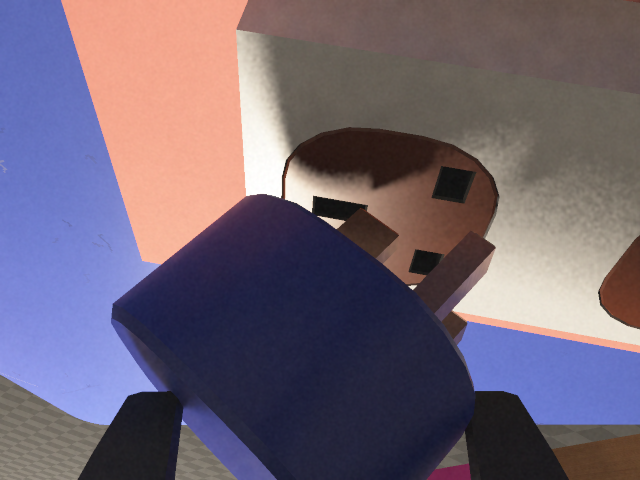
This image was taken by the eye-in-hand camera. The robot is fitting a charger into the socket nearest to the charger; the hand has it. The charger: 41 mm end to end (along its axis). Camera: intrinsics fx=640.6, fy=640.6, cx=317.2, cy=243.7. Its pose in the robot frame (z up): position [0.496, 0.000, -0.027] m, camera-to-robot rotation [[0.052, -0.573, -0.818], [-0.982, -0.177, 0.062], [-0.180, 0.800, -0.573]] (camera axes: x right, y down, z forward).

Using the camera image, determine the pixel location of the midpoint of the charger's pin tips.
(417, 253)
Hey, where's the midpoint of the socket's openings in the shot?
(382, 217)
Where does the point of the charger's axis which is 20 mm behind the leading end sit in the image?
(330, 340)
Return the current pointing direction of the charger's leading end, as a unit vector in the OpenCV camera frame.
[0.69, -0.62, 0.38]
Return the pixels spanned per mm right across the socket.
5.9
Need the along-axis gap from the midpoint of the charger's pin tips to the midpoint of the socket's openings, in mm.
9.0
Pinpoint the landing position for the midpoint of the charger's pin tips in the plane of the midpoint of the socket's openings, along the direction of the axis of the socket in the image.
(422, 209)
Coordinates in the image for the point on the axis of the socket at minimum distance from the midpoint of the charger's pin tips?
(376, 261)
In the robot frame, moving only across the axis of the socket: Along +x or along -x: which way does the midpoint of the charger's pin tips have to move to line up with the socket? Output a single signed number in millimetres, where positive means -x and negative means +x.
4.1
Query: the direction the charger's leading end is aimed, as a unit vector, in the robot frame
[0.08, -0.54, -0.84]
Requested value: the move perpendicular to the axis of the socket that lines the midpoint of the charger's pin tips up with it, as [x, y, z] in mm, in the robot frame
[-4.1, 6.0, 0.0]
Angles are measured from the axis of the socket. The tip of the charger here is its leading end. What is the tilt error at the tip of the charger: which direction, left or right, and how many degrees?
Right, 33°
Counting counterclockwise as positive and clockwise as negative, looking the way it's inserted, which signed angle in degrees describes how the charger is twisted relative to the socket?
4°
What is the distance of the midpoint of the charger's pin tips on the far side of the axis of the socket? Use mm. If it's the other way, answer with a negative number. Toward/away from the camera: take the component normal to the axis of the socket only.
-3.6
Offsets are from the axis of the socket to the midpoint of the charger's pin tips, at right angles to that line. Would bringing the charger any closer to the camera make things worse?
Yes
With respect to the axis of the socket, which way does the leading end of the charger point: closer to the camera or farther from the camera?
closer
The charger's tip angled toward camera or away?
toward
